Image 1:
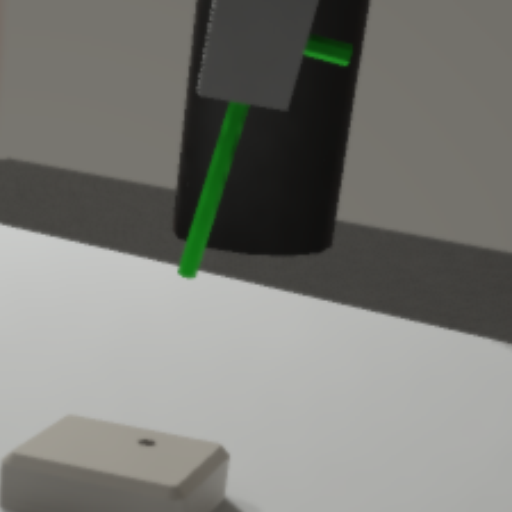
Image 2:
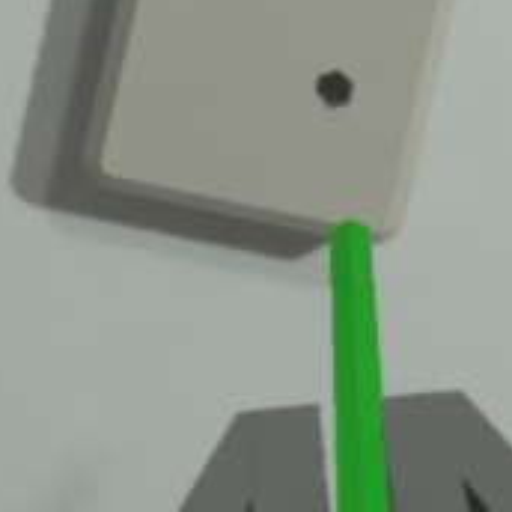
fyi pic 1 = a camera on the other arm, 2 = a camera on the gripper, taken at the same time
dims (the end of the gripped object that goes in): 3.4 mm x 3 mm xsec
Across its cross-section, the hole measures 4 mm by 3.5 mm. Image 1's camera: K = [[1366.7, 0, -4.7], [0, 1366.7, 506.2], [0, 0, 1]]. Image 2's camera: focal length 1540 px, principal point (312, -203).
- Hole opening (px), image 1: (147, 442)
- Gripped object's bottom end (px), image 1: (186, 276)
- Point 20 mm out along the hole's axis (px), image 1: (157, 339)
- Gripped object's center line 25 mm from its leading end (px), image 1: (229, 138)
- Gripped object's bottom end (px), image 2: (350, 237)
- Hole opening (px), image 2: (333, 89)
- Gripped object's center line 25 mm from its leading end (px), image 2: (361, 451)
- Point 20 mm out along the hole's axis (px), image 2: (349, 142)
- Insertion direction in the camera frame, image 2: [-0.05, -0.03, 1.00]
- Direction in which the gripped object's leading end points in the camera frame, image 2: [0.00, -0.22, 0.98]
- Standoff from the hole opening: 32.2 mm
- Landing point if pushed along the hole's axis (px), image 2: (325, 131)
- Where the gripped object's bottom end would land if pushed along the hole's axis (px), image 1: (167, 446)

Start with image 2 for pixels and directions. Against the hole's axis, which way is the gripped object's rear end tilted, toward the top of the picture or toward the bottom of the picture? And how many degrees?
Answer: Down, 11°

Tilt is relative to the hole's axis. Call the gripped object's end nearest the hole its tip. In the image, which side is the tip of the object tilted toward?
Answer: Right

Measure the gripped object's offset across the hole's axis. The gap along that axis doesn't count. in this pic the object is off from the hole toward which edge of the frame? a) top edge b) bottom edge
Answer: b

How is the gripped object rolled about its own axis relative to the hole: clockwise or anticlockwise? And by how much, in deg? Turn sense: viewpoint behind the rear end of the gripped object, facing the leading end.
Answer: Anticlockwise, 18°

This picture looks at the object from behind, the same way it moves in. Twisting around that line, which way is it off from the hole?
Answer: Counterclockwise.
